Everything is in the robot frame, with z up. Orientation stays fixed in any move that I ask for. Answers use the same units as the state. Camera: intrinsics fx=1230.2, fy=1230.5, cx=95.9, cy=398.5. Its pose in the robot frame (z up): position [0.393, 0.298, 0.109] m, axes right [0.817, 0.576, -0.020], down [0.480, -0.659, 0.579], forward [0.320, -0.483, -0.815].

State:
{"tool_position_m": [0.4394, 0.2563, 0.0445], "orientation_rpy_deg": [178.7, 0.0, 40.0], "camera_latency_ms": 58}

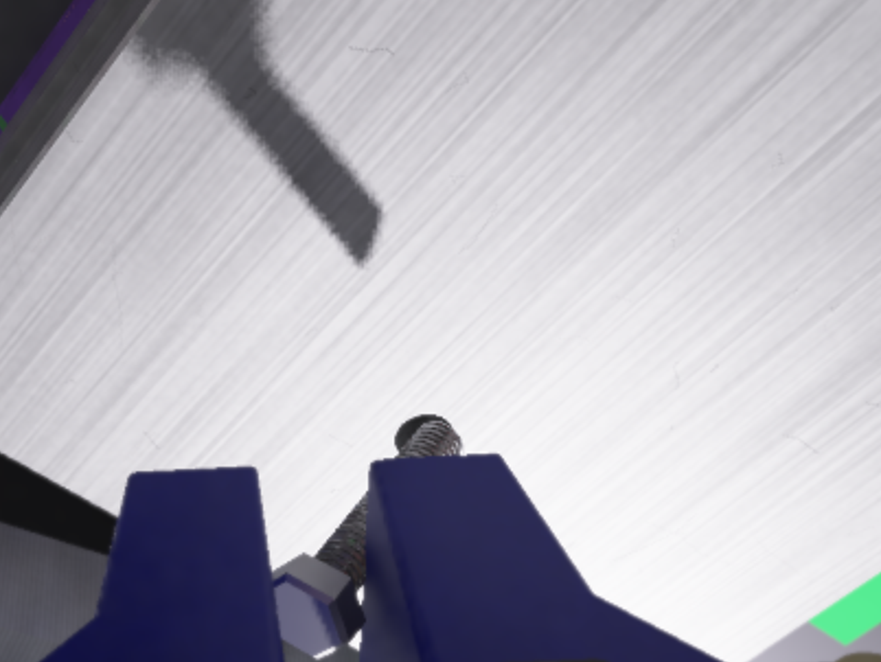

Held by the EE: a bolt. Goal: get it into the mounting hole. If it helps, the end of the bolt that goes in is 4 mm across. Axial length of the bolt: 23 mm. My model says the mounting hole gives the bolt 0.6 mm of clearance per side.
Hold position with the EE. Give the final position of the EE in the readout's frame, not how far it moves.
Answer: [0.4394, 0.2563, 0.0445]
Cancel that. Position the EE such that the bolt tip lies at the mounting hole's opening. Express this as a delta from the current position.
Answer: [0.0042, -0.0040, -0.0079]
